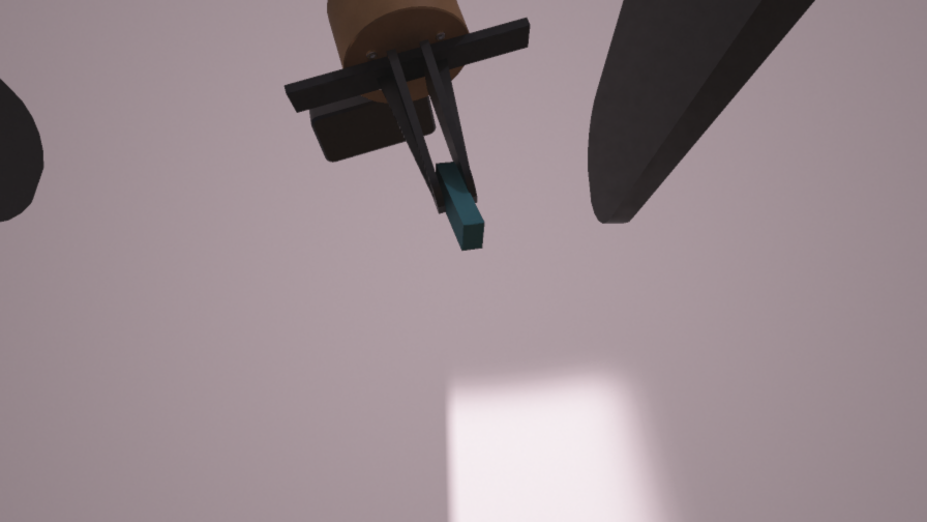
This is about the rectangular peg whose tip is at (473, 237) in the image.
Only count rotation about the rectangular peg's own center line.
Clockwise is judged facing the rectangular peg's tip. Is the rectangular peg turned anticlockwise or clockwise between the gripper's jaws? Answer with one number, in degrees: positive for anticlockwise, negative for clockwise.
-13
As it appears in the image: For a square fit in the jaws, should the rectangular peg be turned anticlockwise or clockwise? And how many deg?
Anticlockwise, 13°
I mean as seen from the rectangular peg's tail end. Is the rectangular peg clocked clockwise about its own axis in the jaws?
No
